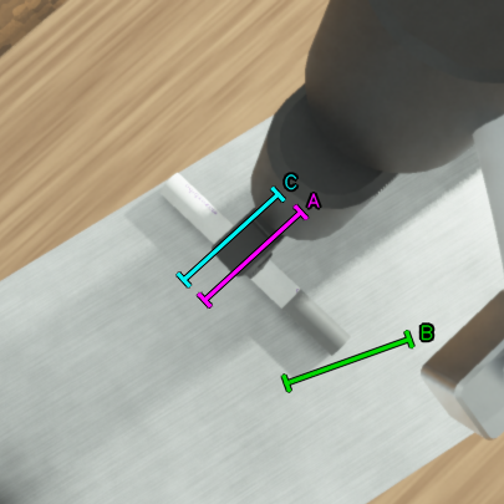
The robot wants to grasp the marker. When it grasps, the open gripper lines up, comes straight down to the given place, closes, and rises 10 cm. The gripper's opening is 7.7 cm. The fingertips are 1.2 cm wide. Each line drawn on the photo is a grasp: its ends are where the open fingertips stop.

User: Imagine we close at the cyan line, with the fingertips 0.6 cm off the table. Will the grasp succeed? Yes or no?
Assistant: Yes
